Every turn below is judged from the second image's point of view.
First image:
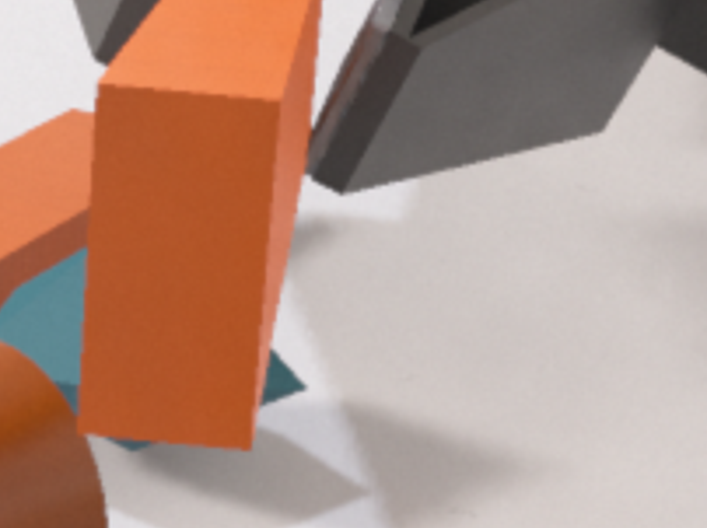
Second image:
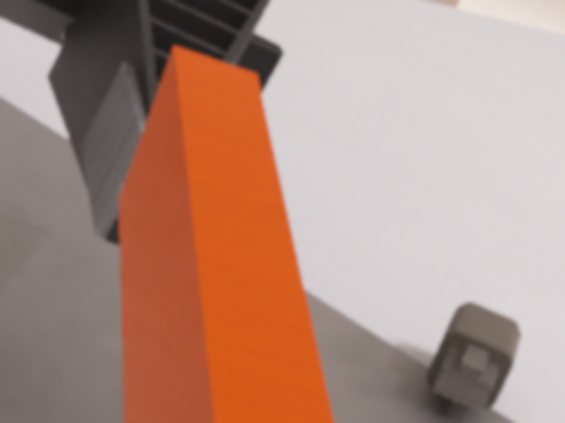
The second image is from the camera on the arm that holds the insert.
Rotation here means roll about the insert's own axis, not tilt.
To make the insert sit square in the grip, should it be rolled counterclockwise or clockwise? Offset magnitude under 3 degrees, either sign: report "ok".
Counterclockwise

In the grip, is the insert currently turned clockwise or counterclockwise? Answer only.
Clockwise
